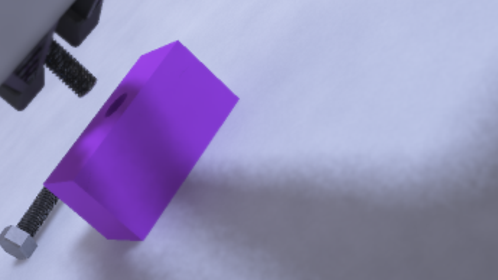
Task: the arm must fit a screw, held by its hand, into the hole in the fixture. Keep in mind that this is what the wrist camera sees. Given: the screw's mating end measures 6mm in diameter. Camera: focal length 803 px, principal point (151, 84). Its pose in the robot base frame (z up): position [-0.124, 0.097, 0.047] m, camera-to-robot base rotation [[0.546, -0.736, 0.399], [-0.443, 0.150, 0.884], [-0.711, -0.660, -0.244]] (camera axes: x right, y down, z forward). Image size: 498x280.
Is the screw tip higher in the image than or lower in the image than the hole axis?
lower
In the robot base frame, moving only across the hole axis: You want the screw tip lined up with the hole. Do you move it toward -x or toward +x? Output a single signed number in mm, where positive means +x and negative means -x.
2
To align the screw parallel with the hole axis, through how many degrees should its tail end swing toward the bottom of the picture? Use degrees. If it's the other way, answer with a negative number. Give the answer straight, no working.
1
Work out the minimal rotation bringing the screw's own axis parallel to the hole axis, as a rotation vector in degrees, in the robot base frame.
[-3, 0, 0]
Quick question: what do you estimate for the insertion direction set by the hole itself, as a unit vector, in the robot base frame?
[0.00, 0.00, -1.00]
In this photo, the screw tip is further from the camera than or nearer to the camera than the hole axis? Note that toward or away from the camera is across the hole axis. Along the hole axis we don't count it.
nearer
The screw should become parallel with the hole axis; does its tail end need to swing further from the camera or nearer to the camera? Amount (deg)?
3 degrees further
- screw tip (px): (88, 88)
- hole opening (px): (116, 105)
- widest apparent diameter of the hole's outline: 33 px
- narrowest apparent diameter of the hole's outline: 8 px
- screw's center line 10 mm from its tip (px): (55, 57)
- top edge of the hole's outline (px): (127, 92)
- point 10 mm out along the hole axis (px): (83, 75)
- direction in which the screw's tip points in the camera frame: [0.69, 0.66, 0.30]
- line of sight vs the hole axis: 77 degrees
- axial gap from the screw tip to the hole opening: 8 mm
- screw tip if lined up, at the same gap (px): (91, 82)
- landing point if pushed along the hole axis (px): (113, 111)
